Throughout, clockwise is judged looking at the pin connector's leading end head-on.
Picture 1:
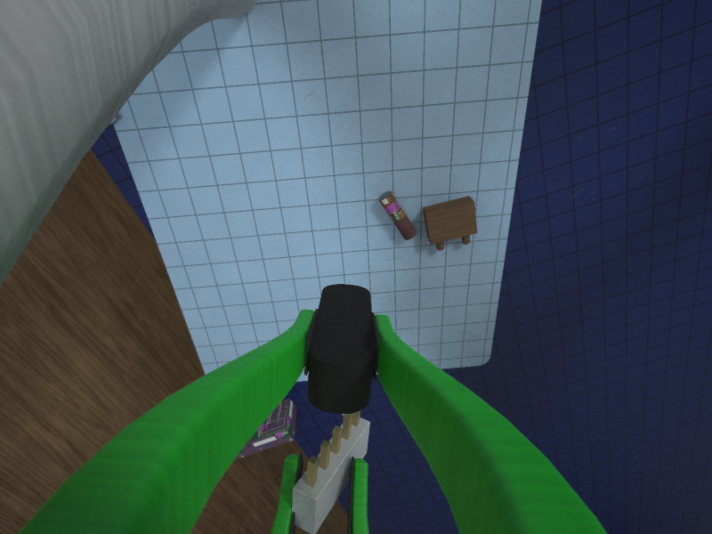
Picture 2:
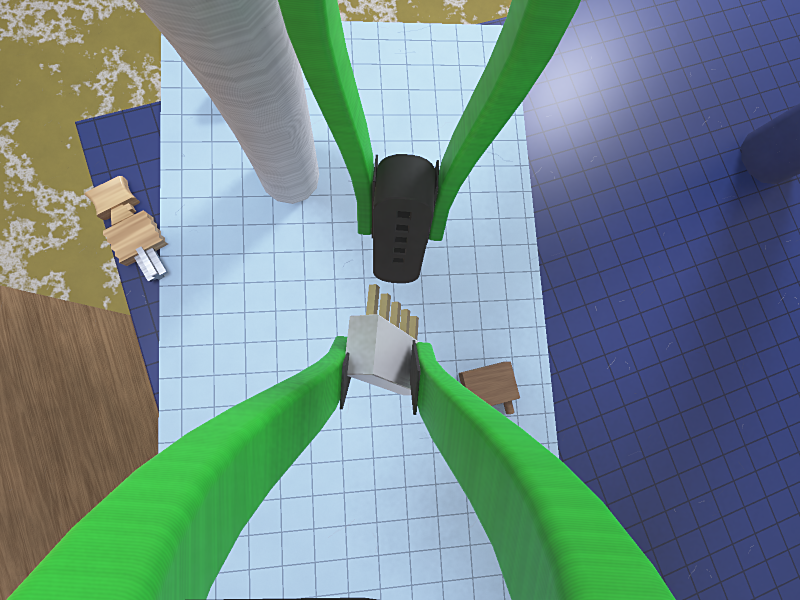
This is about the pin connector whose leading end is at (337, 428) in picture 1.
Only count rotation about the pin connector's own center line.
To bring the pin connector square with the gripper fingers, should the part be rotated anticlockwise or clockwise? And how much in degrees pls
anticlockwise, 26°

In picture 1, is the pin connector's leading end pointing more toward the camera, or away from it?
toward
